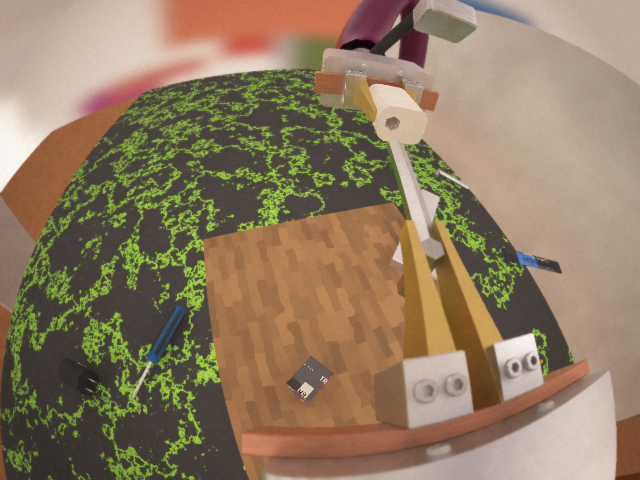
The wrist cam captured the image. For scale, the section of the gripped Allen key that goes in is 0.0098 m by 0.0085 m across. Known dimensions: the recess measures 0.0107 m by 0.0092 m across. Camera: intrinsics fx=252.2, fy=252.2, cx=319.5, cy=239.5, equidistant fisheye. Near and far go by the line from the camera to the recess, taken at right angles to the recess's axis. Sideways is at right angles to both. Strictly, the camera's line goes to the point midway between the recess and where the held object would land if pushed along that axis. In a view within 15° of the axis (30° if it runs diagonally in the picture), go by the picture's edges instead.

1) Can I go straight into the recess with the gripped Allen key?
Not yet. Swing the gripped Allen key's back end 2 deg right, pivoting on its tip. Roll it 3 deg clockwise, as seen from its back end. Shift the gripped Allen key 0.50 cm right and 0.07 cm to the near side. Then guide it straight in.
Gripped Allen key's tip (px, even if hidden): (395,146)
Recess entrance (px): (392,123)
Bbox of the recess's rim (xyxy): [385, 116, 399, 130]
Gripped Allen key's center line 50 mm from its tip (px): (414,206)
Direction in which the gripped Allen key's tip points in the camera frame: [0.05, -0.79, 0.62]
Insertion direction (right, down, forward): [0.00, -0.78, 0.62]
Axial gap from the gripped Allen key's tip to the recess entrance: 2.47 cm
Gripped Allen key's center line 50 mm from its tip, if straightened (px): (419,205)
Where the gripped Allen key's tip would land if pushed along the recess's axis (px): (386,127)
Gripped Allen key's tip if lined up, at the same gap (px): (402,141)
